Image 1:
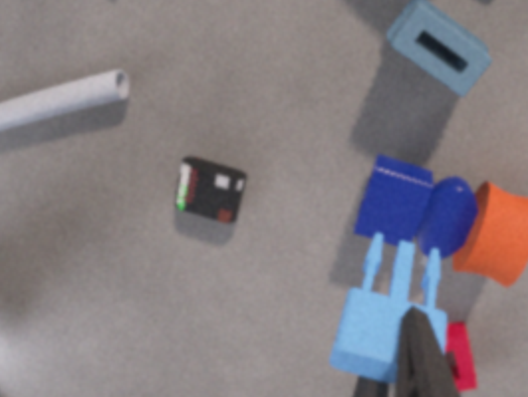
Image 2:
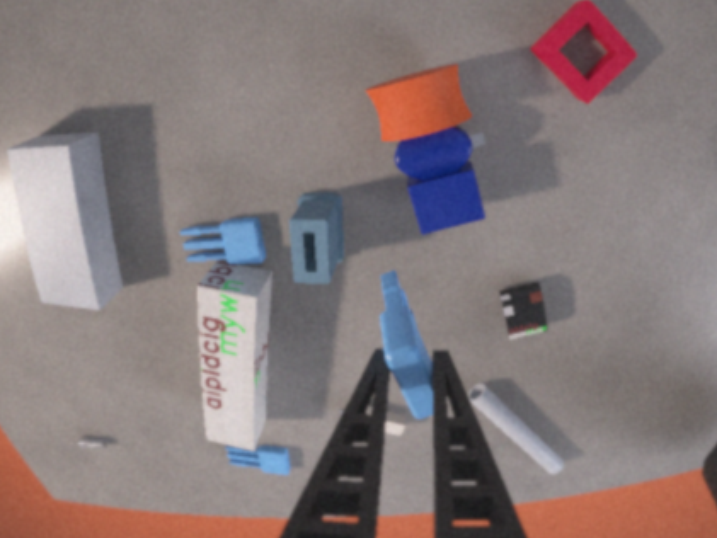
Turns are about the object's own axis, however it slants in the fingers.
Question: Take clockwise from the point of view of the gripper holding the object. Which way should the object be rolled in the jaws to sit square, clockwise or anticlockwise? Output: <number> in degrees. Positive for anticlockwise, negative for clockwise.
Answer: -20.9

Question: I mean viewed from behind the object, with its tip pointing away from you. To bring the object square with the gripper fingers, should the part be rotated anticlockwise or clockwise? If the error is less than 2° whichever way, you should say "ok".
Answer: Clockwise
